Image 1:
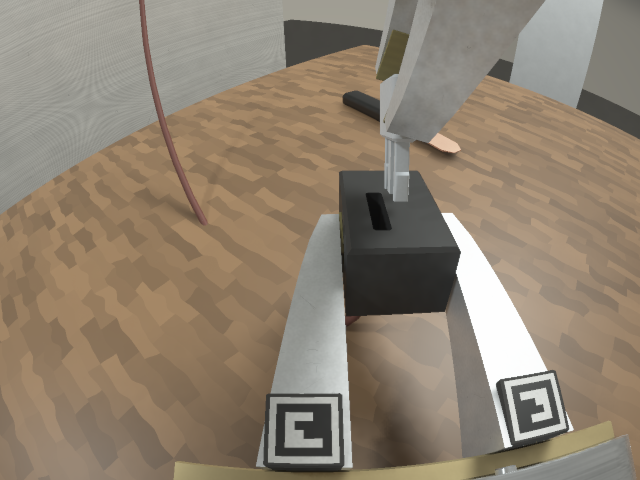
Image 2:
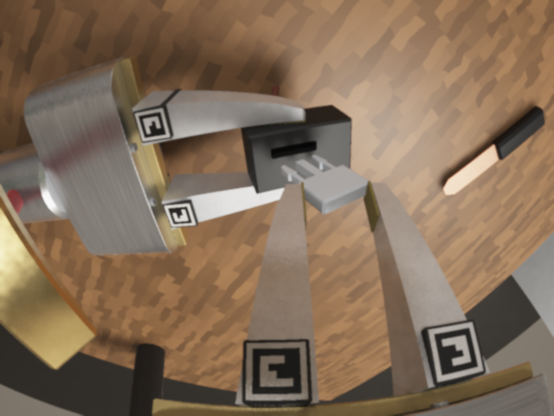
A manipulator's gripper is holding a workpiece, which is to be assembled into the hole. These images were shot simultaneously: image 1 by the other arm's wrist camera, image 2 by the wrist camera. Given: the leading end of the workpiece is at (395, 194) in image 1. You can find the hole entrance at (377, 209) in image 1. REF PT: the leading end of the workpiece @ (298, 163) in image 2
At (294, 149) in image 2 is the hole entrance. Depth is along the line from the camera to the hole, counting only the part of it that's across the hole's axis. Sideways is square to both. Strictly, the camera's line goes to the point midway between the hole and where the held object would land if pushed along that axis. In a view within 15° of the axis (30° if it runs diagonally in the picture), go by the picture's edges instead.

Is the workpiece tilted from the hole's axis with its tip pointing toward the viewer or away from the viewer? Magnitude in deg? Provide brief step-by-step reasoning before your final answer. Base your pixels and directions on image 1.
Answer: If it were straight, the workpiece would be seen about 62° from end-on
It's seen about 78° from end-on
Its back end leans 78 - 62 = 16° away from the viewer, so its tip points toward the viewer
Answer: Toward, 16°
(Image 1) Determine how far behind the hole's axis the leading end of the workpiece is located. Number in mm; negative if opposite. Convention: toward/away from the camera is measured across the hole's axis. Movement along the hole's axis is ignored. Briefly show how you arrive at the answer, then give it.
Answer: Image 1: tip at (395, 194), hole at (377, 209)
Image 2: tip at (298, 163), hole at (294, 149)
Let g be the gap along the axis, d the offset away from image 1's camera, and s the offset to the right in image 1
s ≈ 5.1 mm
In image 1 it looks 5.4 mm out along the axis: 0.86 g + 0.51 d - 0.01 s = 5.4
In image 2 it looks -2.5 mm across the axis (right is positive): 0.76 d - 0.65 s = -2.5
Solving: g = 5.7 mm, d = 1.1 mm
Answer: 1.1
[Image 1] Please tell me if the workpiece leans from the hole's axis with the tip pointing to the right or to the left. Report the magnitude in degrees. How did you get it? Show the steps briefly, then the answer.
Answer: Tip at (395, 194)
30 mm back along its center line: (396, 97)
If it were straight, that would be at (402, 100)
The difference has a component of 5.1 px to the left
At about 3.46 px/mm, that's 5.1 / 3.46 = 1.5 mm
Its back end leans asin(1.5 / 30) = 3° that way, so its tip points to the right
Answer: Right, 3°
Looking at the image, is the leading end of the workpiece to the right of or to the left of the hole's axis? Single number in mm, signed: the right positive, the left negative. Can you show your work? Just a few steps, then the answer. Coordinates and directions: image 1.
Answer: Tip at (395, 194), hole at (377, 209)
Gap along the axis ≈ 5.6 mm
Pushed straight in, it lands at (393, 209)
Its miss has a component of 15.8 px to the right
Scale that way ≈ 3.12 px/mm
Offset = 15.8 / 3.12 = 5.1 mm
Answer: 5.1
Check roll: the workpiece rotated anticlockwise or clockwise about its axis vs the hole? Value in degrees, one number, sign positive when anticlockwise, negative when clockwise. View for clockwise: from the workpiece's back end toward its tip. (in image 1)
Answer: -1
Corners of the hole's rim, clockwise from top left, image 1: (365, 192), (381, 192), (392, 230), (373, 230)
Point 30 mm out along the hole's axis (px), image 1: (383, 118)
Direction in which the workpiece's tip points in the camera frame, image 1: [0.02, 0.94, 0.35]
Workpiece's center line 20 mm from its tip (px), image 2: (324, 181)
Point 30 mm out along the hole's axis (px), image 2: (316, 179)
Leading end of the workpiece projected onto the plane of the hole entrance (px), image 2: (295, 158)
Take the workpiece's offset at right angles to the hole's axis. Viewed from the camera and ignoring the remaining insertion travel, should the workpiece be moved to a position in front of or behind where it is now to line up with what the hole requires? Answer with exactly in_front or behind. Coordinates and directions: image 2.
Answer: in_front
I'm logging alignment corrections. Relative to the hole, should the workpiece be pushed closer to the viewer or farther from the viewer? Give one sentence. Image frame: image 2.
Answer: It should be pushed closer to the viewer.
